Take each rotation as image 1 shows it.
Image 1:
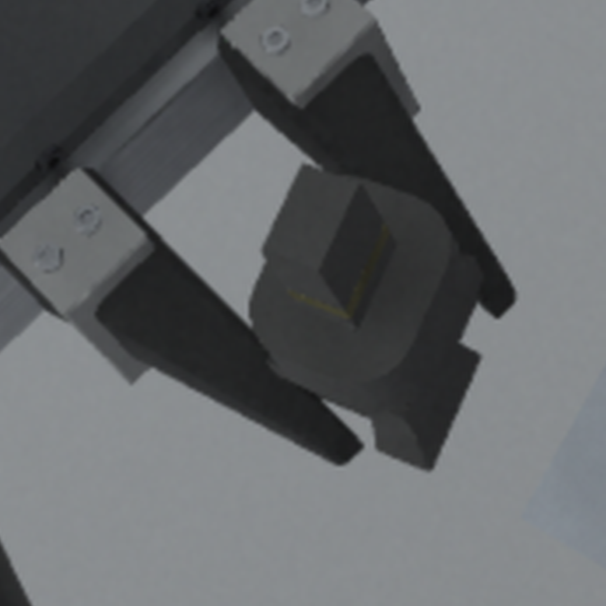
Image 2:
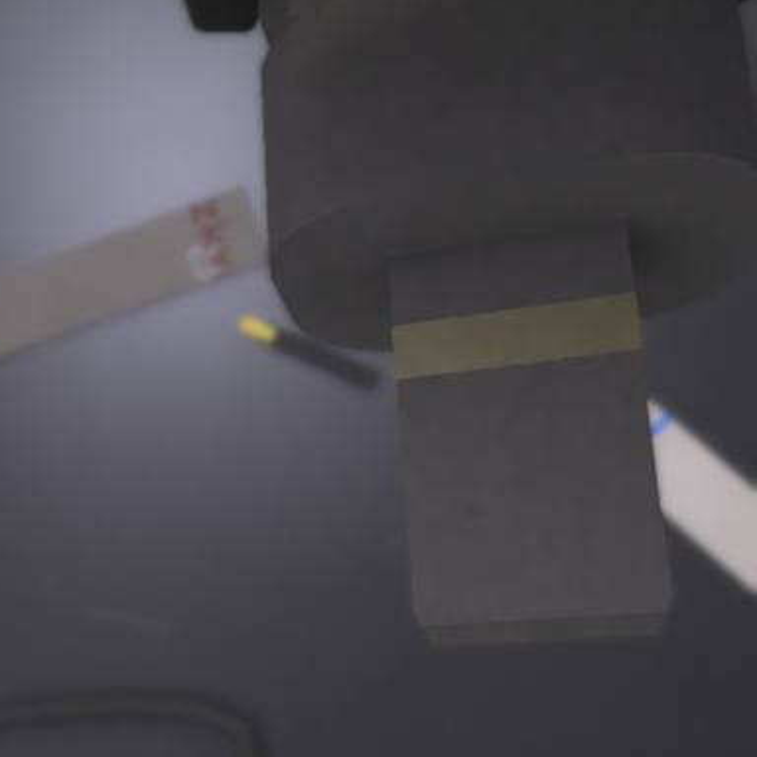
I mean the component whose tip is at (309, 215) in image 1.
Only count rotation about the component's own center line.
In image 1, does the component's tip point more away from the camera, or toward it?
toward
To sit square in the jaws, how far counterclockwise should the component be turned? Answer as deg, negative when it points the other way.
-22
